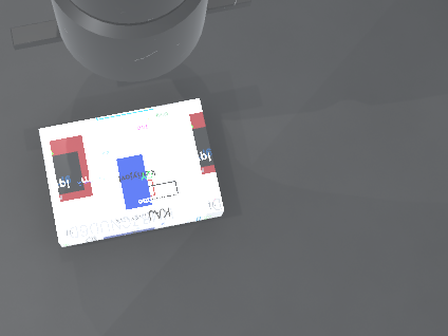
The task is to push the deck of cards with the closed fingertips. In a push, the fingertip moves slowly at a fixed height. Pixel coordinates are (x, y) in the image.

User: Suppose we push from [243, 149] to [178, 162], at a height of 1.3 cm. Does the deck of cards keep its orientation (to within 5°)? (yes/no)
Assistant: yes
